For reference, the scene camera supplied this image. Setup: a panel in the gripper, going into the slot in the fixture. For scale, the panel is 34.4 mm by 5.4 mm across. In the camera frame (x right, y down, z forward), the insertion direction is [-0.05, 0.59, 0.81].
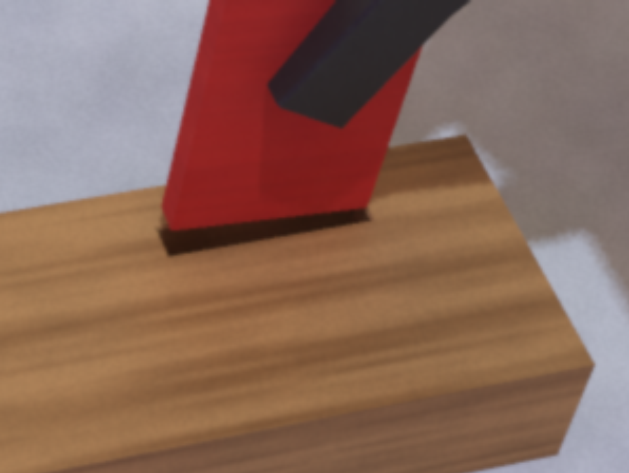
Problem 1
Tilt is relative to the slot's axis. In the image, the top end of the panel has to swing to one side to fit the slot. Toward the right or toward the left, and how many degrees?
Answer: Toward the left, 3.8°
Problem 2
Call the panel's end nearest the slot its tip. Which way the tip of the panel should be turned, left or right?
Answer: It should be turned to the right.
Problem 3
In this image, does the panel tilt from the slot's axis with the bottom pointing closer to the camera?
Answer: yes
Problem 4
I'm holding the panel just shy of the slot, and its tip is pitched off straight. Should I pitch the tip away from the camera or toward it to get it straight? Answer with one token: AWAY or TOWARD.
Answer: AWAY
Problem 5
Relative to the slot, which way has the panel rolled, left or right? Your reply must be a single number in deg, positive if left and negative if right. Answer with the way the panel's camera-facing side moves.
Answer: 0.0
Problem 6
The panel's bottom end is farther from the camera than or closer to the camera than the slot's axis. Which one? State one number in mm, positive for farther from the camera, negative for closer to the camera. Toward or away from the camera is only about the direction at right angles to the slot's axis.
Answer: 1
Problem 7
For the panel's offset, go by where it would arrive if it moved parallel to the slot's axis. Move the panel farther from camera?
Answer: No
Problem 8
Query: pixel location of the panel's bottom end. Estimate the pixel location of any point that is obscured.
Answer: (264, 208)
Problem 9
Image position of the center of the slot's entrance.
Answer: (265, 223)
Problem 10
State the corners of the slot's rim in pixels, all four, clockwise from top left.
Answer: (157, 227), (358, 193), (371, 219), (168, 254)
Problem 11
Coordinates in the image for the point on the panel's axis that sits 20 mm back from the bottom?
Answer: (291, 115)
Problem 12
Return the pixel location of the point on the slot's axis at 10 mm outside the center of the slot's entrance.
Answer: (273, 179)
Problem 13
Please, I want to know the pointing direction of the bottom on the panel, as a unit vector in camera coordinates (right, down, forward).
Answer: [-0.12, 0.60, 0.79]
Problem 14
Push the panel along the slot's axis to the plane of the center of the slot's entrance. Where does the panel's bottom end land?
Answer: (262, 218)
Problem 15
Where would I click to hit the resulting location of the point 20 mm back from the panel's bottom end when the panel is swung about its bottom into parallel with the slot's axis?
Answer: (282, 117)
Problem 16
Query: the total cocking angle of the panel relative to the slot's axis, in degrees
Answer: 4.4
